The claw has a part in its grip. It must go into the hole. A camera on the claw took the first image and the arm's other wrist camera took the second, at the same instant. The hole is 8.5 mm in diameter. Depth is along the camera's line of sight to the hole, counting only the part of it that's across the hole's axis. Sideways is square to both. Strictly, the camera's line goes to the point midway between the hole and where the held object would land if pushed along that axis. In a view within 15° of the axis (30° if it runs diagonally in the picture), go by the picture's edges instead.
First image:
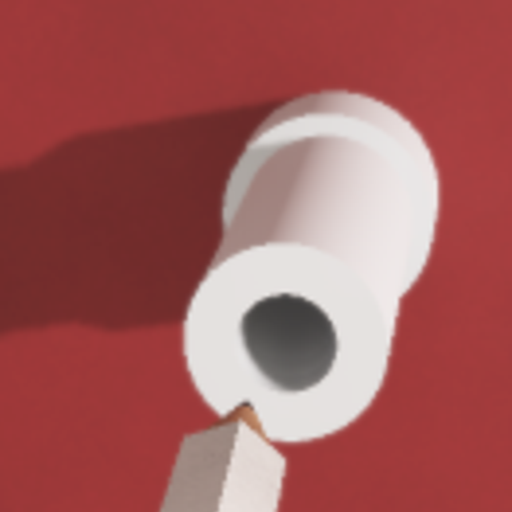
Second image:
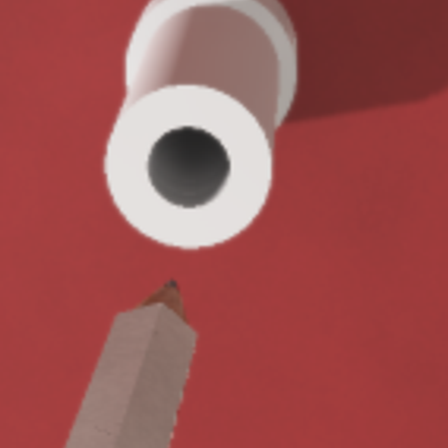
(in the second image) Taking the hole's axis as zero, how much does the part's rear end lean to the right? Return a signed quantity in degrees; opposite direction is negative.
-1.8

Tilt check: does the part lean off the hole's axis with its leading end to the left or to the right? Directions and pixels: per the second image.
right

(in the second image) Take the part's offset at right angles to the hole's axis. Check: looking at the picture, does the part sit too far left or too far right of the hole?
Too far right

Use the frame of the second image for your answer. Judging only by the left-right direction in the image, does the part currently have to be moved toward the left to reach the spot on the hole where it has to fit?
Yes

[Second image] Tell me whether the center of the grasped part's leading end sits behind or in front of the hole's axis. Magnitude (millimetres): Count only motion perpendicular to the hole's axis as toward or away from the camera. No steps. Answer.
behind, 3 mm

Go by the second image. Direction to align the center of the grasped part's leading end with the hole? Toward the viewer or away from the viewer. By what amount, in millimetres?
toward, 3 mm
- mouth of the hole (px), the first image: [286, 343]
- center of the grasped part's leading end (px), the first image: [246, 405]
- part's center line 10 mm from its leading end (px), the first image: [236, 446]
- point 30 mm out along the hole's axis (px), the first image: [248, 455]
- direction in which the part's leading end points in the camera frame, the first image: [-0.03, -0.37, 0.93]
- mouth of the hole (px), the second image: [188, 167]
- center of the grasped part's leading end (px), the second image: [172, 283]
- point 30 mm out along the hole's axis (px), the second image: [168, 252]
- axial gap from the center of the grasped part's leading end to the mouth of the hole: 29 mm
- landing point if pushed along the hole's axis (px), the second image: [190, 199]
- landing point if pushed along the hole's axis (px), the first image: [283, 304]
